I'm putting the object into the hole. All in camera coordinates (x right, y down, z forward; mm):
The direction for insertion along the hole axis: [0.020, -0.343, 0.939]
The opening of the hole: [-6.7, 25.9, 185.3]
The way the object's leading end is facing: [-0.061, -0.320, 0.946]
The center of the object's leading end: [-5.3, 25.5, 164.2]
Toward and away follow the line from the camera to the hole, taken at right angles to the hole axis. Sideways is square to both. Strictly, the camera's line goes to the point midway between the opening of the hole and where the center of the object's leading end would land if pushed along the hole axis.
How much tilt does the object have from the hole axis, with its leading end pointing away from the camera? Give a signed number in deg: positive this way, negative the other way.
+2
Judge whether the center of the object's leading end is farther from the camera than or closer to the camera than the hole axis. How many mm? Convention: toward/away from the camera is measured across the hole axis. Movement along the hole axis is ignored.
8 mm closer
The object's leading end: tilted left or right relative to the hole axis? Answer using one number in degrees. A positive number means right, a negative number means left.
-4
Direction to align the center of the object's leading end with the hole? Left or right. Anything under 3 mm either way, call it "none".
none
